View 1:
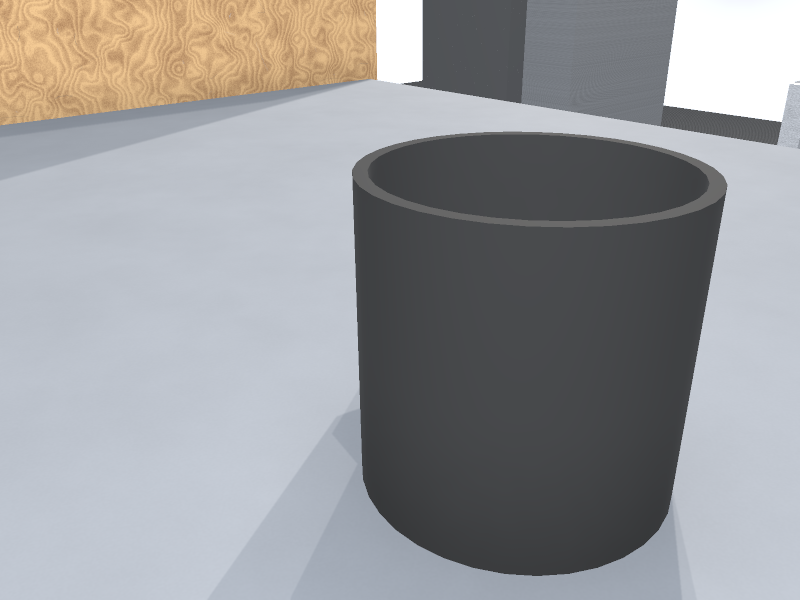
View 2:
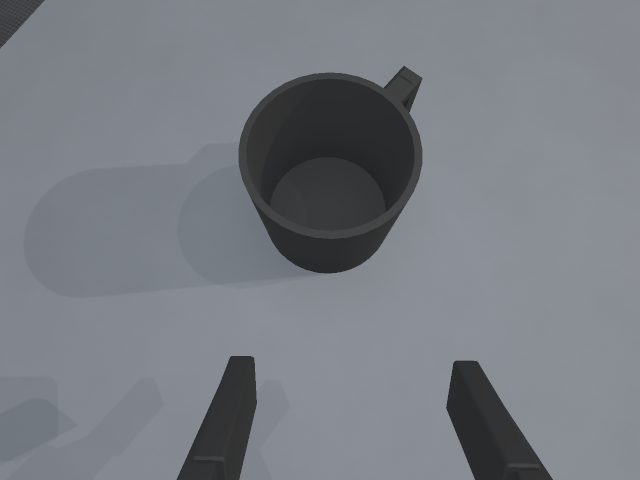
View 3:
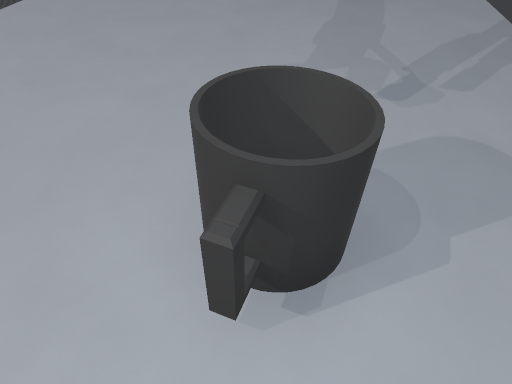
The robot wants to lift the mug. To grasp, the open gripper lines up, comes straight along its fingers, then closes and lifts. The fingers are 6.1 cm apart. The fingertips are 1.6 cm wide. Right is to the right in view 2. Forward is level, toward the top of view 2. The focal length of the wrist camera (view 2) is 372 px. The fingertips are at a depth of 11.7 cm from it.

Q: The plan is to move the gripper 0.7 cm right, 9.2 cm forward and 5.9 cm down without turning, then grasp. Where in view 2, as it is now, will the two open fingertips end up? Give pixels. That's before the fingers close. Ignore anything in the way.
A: (295, 186) and (409, 188)

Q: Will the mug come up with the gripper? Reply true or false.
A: false

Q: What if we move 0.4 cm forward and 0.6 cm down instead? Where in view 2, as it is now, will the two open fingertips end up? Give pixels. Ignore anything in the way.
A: (259, 365) and (442, 369)

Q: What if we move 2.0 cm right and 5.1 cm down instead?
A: (320, 369) and (456, 372)
